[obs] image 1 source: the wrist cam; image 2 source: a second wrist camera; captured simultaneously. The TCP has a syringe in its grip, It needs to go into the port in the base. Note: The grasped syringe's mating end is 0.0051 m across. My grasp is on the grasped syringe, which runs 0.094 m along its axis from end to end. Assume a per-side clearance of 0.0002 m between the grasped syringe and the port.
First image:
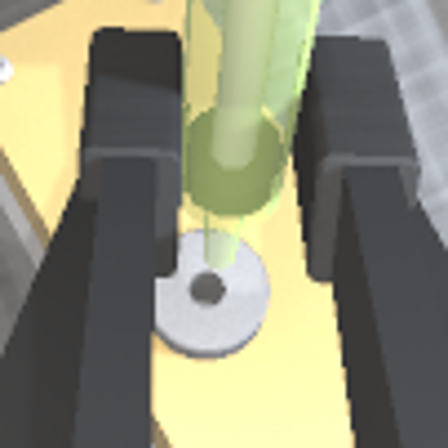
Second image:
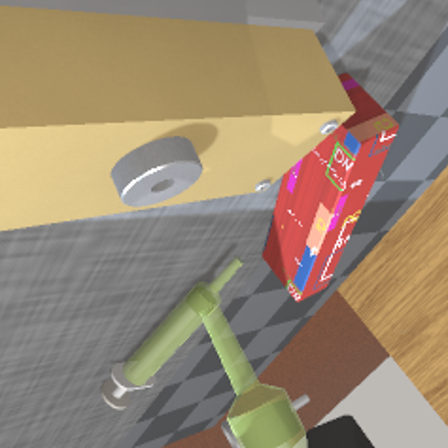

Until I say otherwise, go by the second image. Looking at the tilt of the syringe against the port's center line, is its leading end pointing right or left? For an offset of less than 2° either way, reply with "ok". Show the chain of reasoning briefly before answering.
Leading end at (208, 308)
20 mm back along its center line: (253, 399)
If it were straight, that would be at (249, 402)
The difference has a component of 4.8 px right
At about 5.12 px/mm, that's 4.8 / 5.12 = 0.9 mm
Its back end leans asin(0.9 / 20) = 3° that way, so its leading end points left
So: Left
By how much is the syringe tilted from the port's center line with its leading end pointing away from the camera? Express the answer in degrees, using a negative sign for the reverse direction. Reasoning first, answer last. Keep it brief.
If it were straight, the syringe would be seen about 80° from end-on
It's seen about 89° from end-on
Its back end leans 89 - 80 = 9° farther from the camera, so its leading end points closer to the camera
So: -9
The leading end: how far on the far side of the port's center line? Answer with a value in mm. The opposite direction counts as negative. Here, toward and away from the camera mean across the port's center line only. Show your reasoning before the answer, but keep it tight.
The second image: leading end at (208, 308), port at (163, 185)
The first image: leading end at (219, 255), port at (207, 289)
Let g be the gap along the axis, d the offset away from the second image's camera, and s the offset to the right in the second image
s ≈ -1.5 mm
In the second image it looks 25.9 mm out along the axis: 0.93 g + 0.36 d = 25.9
In the first image it looks 4.5 mm out along the axis: 0.26 g + 0.94 d + 0.21 s = 4.5
Solving: g = 29.0 mm, d = -2.9 mm
So: -2.9
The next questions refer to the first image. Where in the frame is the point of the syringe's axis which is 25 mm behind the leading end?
(231, 165)
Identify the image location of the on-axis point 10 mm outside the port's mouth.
(210, 271)
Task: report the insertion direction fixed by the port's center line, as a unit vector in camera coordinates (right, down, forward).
[-0.04, 0.30, 0.95]
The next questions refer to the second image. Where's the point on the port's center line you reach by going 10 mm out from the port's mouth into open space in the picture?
(180, 226)
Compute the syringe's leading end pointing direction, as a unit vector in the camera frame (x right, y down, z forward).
[-0.44, -0.89, 0.09]
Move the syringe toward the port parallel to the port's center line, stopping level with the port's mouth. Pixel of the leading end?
(154, 184)
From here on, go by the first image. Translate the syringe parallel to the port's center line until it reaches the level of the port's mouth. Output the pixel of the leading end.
(209, 308)
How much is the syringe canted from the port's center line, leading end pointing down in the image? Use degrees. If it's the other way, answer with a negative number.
9
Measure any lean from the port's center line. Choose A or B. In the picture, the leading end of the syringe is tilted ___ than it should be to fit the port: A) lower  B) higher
A
